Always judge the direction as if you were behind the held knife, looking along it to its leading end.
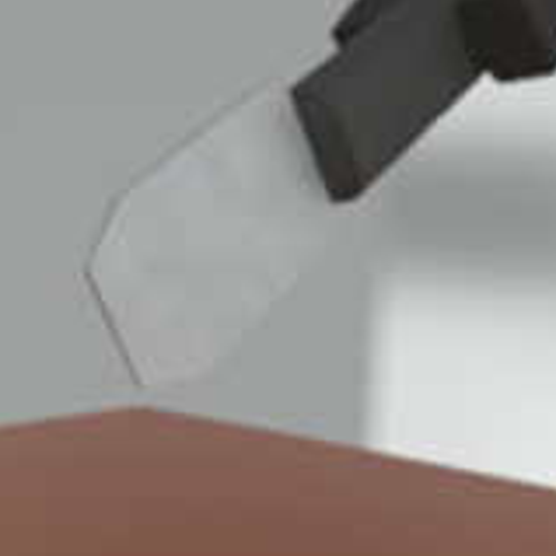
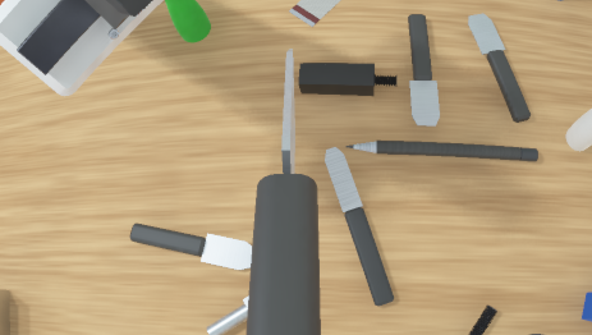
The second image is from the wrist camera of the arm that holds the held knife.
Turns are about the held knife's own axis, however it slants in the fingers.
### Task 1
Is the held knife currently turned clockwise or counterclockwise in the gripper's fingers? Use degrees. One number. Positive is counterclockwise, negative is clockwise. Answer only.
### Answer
3
